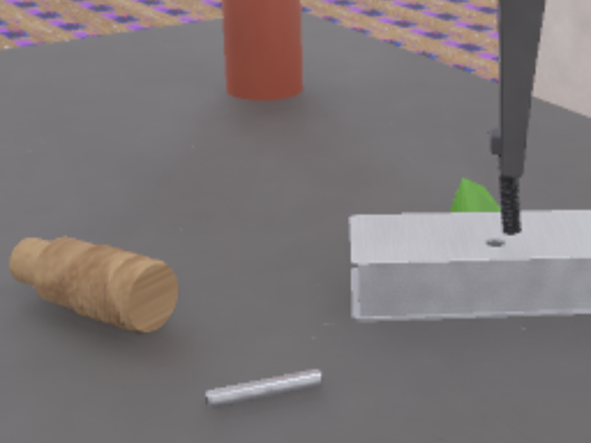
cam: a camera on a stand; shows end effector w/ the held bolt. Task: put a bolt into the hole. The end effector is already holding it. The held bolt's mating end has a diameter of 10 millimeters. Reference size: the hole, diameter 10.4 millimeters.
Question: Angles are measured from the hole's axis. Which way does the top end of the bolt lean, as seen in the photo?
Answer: Left
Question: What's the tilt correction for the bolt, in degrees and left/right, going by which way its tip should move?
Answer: 4° left
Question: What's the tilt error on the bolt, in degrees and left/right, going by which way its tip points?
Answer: 4° right
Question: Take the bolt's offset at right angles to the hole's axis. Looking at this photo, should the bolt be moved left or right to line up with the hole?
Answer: It should be moved left.
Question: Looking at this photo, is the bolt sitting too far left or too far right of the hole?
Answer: It's sitting too far right.
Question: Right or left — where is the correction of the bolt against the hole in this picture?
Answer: Left
